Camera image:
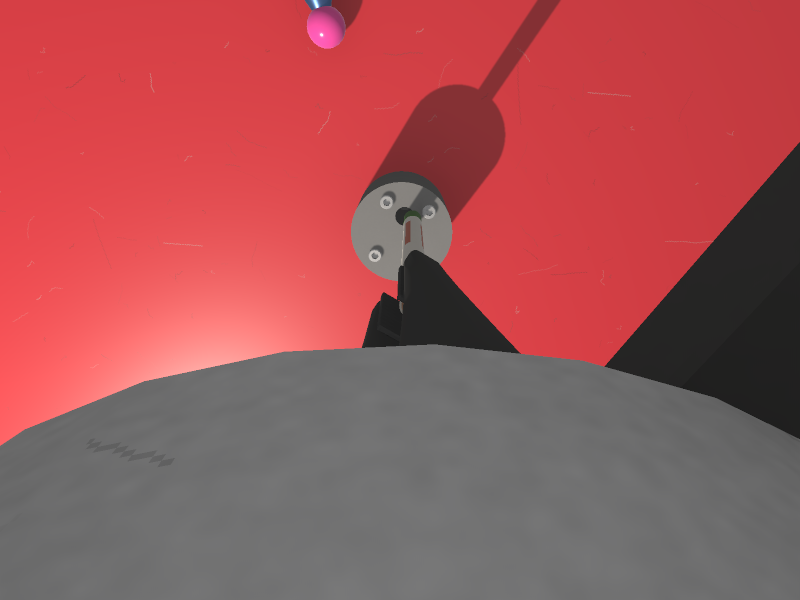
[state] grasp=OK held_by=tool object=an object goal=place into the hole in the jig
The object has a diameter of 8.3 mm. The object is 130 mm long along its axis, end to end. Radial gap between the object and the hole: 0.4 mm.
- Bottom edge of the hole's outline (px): [404, 225]
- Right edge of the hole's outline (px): [414, 216]
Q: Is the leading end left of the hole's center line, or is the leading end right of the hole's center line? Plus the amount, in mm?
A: Right, 4 mm
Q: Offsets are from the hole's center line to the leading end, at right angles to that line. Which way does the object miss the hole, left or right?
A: right
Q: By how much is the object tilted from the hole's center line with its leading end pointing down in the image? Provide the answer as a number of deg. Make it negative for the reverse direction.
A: 0
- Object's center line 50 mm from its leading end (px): [413, 246]
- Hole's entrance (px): [404, 216]
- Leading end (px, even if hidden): [412, 218]
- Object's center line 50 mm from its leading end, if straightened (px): [414, 246]
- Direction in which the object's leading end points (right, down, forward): [0.01, -0.37, 0.93]
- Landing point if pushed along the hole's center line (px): [412, 217]
